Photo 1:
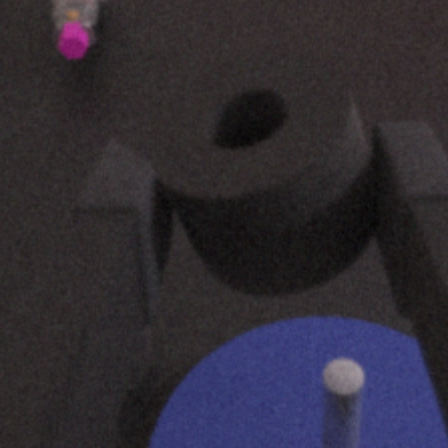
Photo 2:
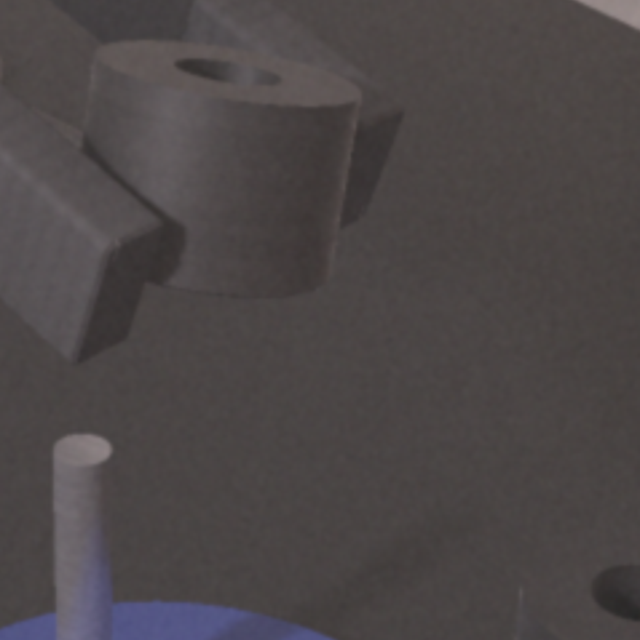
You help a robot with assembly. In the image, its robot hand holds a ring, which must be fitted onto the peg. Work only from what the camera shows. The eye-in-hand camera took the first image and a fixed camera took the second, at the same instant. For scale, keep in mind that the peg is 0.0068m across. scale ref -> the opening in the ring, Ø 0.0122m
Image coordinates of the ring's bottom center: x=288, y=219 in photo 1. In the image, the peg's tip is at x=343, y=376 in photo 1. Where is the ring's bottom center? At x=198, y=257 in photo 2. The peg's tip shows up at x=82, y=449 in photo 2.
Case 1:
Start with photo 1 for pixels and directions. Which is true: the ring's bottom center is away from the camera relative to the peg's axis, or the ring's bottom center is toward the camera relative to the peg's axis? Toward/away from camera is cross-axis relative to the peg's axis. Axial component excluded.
Away

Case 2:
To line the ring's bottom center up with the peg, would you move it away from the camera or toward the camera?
Toward

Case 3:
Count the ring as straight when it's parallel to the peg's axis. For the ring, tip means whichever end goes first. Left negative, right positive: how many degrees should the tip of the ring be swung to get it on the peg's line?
-15°

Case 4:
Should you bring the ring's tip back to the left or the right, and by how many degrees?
The left, 15°

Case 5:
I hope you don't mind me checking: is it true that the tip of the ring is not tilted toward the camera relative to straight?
Yes

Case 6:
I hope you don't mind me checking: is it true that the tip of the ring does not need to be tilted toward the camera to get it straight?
No

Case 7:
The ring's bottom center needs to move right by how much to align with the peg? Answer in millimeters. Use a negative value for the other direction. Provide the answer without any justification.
9.2

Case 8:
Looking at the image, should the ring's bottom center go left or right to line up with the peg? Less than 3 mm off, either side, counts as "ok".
Right
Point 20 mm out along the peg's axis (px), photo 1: x=347, y=296
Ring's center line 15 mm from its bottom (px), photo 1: x=260, y=151
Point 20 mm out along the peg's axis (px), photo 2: x=80, y=301
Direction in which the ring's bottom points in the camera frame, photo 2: [-0.15, 0.96, 0.23]
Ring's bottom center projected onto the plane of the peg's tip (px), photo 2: x=196, y=455
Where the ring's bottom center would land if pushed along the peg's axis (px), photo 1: x=290, y=327

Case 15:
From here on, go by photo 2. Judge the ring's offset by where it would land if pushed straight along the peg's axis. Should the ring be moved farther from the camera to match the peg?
Yes

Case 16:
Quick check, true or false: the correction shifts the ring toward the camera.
False
